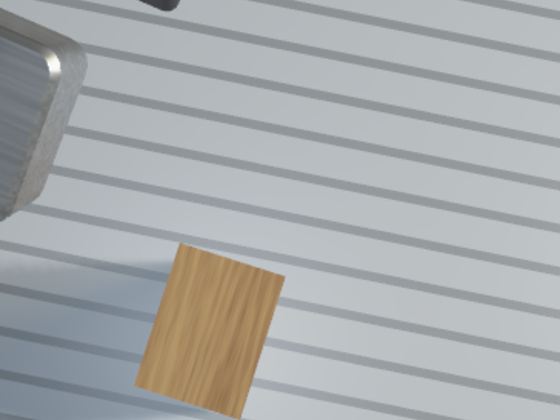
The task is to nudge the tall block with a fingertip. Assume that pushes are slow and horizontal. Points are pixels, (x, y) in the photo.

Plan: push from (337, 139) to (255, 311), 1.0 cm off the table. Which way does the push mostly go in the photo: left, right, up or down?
down

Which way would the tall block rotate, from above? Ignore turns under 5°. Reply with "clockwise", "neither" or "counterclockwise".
clockwise
